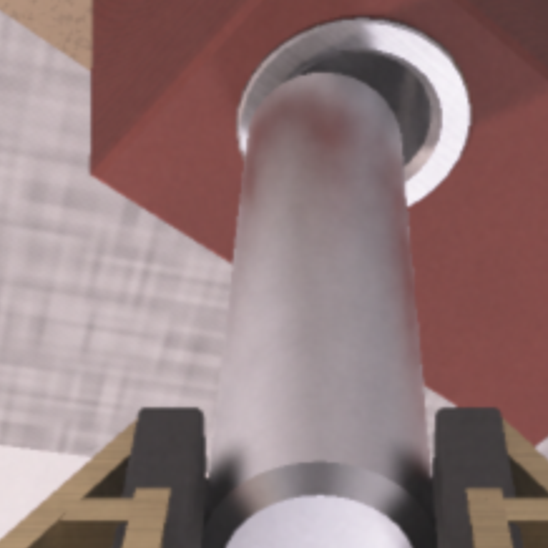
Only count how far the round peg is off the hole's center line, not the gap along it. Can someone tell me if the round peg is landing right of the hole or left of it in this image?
It's landing left of it.

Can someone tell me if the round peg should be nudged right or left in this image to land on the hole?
It should be nudged right.

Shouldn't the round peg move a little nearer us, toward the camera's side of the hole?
No

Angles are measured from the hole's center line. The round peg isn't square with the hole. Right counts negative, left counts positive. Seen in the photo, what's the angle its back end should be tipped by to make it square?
-4°

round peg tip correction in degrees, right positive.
-4

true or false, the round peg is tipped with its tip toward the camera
false

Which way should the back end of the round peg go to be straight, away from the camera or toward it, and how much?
Away from the camera, 11 degrees.
